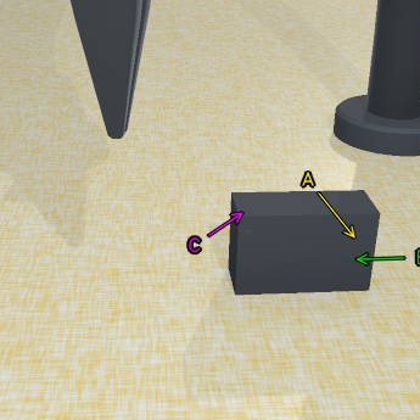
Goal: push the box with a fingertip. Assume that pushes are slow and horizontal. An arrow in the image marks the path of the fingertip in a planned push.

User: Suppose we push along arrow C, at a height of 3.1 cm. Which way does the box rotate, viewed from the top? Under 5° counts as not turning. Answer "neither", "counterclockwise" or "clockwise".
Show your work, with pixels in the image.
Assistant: The push goes from (208, 235) to (241, 213).
In the image, it goes mostly right.
The center of mass is at (300, 241). Projected to the push's height, it's at (302, 224).
The push's line passes above the center of mass.
Pushing right, above the center of mass, turns it clockwise.
Answer: clockwise
